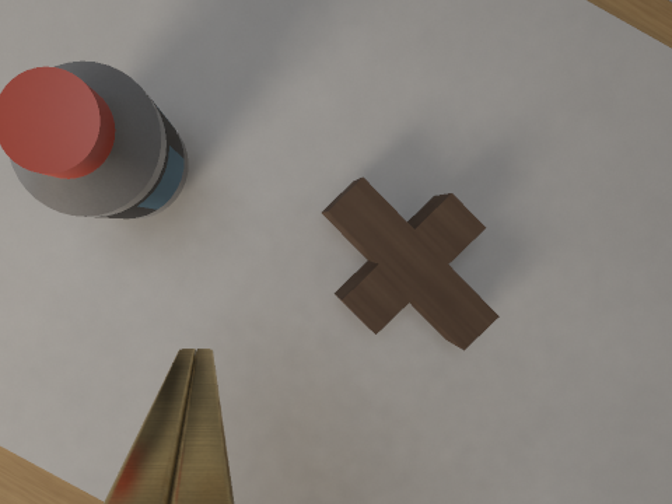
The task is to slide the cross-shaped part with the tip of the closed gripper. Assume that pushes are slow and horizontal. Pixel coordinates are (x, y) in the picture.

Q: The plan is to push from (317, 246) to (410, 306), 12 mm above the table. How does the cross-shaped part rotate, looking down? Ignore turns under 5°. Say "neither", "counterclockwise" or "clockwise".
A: counterclockwise

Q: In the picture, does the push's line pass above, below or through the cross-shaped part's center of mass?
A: Below it

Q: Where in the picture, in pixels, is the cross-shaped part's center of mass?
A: (406, 262)
